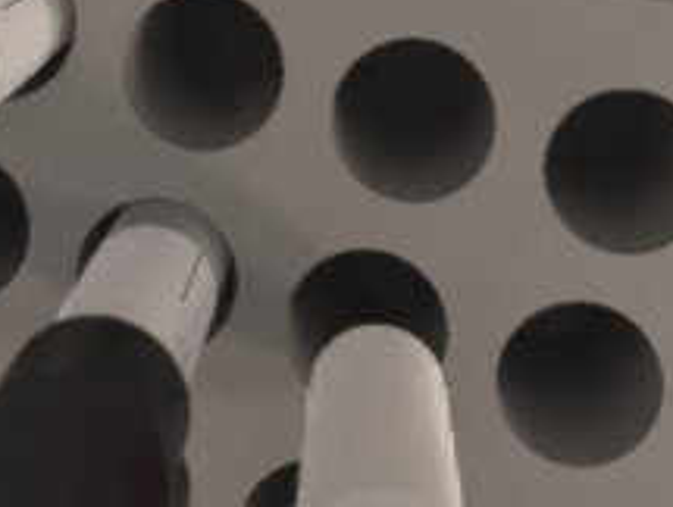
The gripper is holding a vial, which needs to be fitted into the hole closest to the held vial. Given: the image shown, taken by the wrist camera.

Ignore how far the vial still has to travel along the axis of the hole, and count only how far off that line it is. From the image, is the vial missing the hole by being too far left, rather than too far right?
No
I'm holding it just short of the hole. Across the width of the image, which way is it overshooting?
To the right.
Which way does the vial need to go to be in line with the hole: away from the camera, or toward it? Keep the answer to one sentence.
It needs to go toward the camera.
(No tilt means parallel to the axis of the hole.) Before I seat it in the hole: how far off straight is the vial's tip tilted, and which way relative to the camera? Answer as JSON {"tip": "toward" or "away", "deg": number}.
{"tip": "away", "deg": 3.2}
